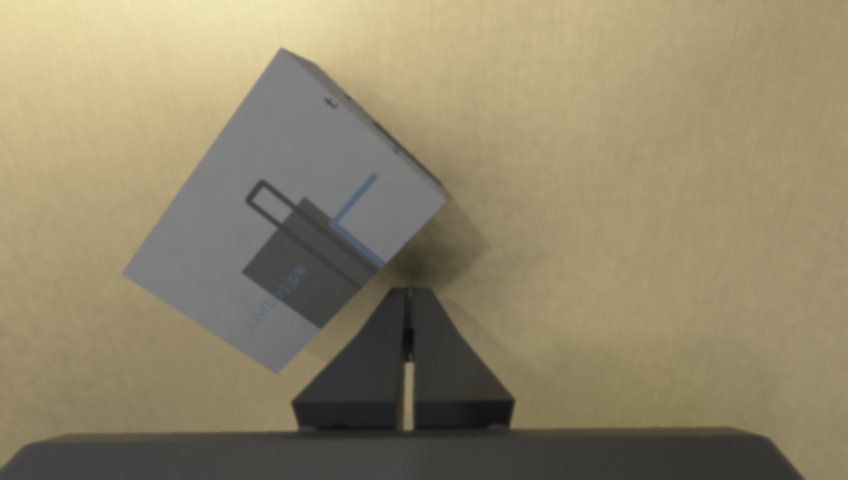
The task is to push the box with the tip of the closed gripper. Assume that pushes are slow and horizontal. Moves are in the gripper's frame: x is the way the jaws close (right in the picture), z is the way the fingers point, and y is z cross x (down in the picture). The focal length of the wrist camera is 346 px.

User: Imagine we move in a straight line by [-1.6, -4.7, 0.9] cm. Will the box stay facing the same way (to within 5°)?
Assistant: No.
